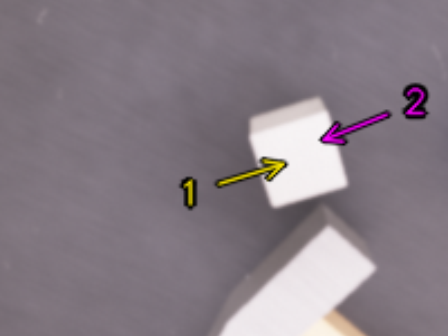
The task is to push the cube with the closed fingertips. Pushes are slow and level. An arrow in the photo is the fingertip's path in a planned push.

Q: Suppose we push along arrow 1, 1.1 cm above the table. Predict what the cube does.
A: It slides, and turns counterclockwise by about 35° (seen from above).
